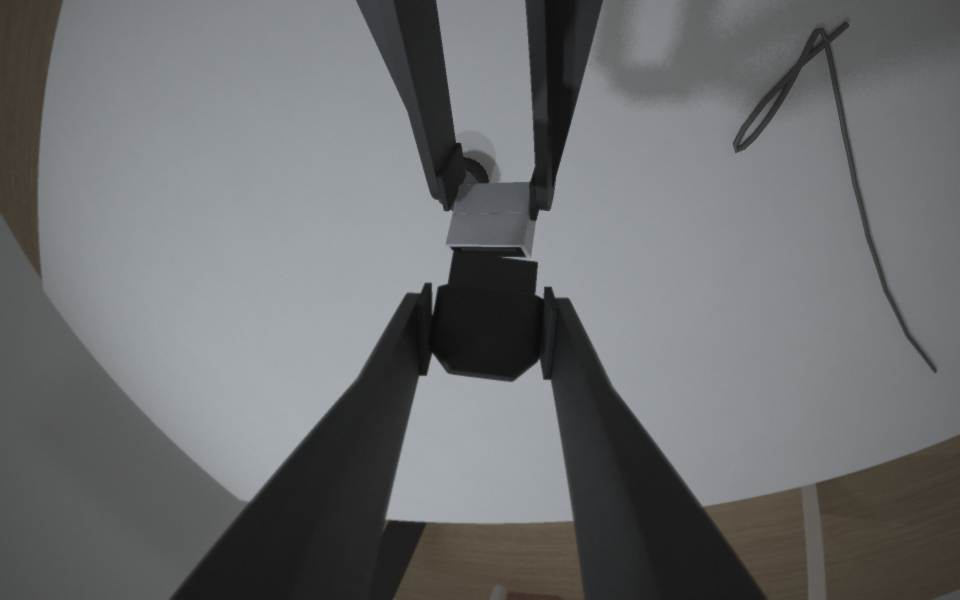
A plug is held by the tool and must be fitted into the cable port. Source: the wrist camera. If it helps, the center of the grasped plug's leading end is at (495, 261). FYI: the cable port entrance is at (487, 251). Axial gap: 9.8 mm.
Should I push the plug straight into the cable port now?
No. Tilt the plug's rear end 2.5 degrees left and 2.9 degrees away from the camera, pivoting on its leading end. Roll it 19.1 degrees counterclockwise, as seen from its rear end. Shift the plug 2.8 mm left and 16.0 mm away from the camera. Then push it straight in.
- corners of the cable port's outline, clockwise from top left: (449, 246), (521, 247), (526, 257), (457, 256)
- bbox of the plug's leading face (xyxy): [453, 251, 538, 271]
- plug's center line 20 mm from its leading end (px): (486, 327)
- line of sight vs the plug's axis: 63.8 degrees
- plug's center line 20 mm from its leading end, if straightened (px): (483, 328)
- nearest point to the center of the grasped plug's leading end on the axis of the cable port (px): (482, 279)
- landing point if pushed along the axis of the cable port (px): (500, 231)
